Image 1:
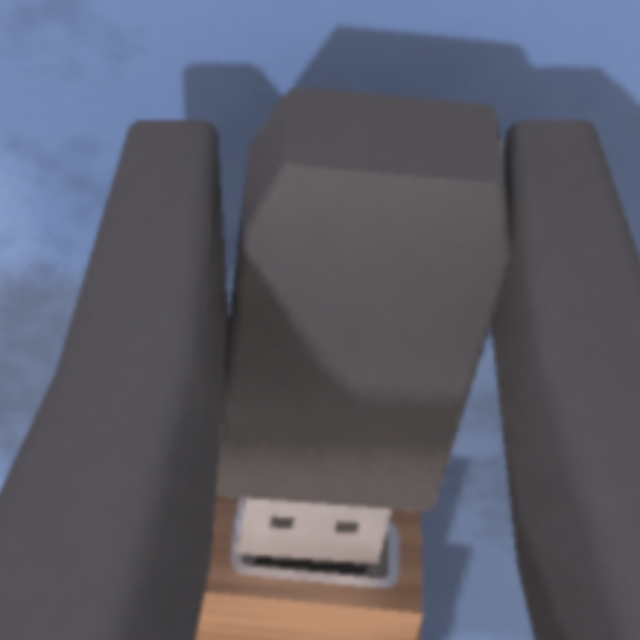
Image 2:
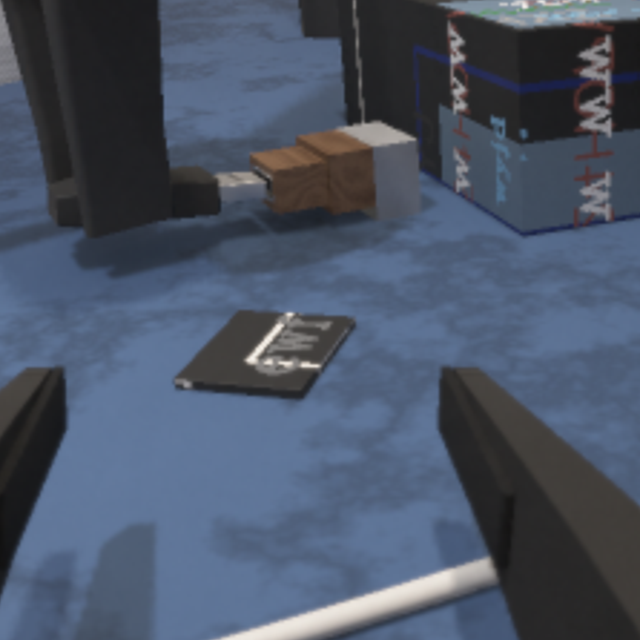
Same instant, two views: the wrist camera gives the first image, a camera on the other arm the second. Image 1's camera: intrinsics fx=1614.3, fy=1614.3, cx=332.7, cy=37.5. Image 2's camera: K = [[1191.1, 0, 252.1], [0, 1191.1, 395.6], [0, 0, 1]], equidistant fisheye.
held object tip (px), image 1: (307, 535)
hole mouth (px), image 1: (315, 546)
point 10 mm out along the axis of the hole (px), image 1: (330, 474)
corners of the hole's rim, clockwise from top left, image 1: (244, 514), (388, 528), (388, 580), (239, 565)
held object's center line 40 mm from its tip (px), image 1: (371, 234)
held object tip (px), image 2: (258, 185)
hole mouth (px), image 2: (263, 183)
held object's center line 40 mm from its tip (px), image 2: (94, 200)
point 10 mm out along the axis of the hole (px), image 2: (223, 190)
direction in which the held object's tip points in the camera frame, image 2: [0.95, -0.14, 0.29]
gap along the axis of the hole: 2 mm
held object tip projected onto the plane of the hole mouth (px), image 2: (264, 184)
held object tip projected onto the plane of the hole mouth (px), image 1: (305, 546)
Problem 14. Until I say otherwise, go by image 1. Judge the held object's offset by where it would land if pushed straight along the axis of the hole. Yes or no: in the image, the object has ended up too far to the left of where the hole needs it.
Yes
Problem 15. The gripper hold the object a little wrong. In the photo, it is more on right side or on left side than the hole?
Left side
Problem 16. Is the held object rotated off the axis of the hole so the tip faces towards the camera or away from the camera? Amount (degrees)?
away, 5°
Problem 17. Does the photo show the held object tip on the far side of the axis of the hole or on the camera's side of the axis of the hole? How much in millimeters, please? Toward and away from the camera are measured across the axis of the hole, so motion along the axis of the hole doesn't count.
0 mm
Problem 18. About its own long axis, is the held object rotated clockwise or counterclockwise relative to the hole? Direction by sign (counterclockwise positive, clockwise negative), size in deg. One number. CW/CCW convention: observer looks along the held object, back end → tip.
2
